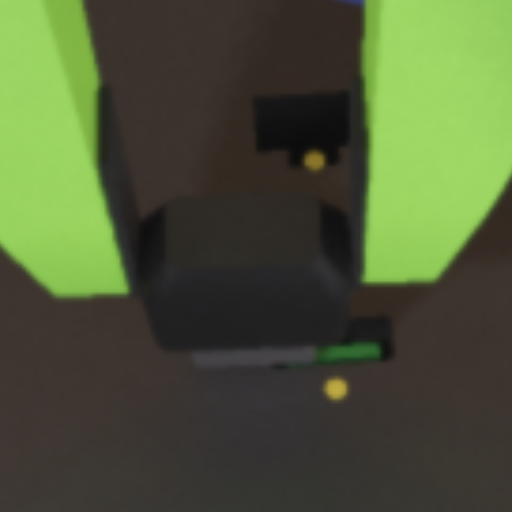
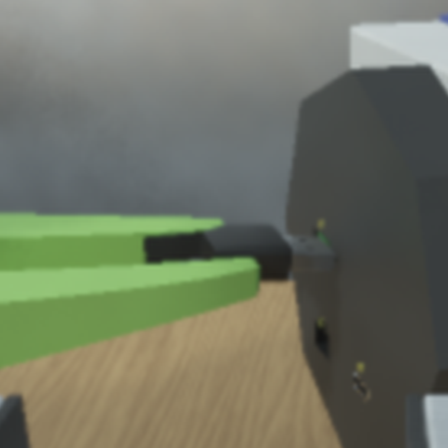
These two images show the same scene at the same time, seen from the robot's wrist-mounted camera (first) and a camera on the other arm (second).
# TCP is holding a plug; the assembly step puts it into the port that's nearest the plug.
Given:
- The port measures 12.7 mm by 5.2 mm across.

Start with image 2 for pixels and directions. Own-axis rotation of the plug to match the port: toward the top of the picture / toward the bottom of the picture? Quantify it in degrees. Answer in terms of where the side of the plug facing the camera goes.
Up, 2°

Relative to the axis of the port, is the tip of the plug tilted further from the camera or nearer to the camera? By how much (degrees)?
Further, 3°

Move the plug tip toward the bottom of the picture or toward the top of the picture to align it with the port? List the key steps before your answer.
Tip at (327, 253), port at (322, 244)
Gap along the axis ≈ 1.5 mm
Pushed straight in, it lands at (332, 253)
Its miss has a component of 10.2 px toward the bottom of the picture
Scale that way ≈ 4.06 px/mm
Offset = 10.2 / 4.06 = 2.5 mm
So: Up

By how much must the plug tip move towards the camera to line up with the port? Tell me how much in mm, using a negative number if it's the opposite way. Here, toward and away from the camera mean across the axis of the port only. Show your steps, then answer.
Image 2: tip at (327, 253), port at (322, 244)
Image 1: tip at (254, 344), port at (331, 341)
Let g be the gap along the axis, d the offset away from image 2's camera, and s the offset downward in image 2
s ≈ 2.5 mm
In image 2 it looks -0.9 mm out along the axis: 0.95 g + 0.32 d = -0.9
In image 1 it looks -7.8 mm across the axis (right is positive): 0.89 d - 0.45 s = -7.8
Solving: g = 1.6 mm, d = -7.5 mm
So: -7.5

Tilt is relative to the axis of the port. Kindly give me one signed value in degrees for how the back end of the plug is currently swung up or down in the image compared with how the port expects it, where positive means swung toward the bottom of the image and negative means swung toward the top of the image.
-7°

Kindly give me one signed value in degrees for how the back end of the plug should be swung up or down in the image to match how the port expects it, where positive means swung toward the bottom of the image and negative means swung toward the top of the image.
+7°
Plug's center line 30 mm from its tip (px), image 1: (243, 231)
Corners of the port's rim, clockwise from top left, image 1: (267, 323), (390, 314), (396, 359), (271, 369)
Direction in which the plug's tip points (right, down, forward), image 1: [-0.05, 0.29, 0.96]
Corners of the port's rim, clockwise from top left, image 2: (313, 226), (330, 242), (330, 262), (313, 245)
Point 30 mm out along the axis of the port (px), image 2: (206, 258)
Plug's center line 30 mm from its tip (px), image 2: (208, 251)
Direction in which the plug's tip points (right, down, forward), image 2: [0.92, -0.03, 0.40]
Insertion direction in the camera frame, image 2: [0.93, -0.16, 0.34]
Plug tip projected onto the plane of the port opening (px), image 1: (254, 350)
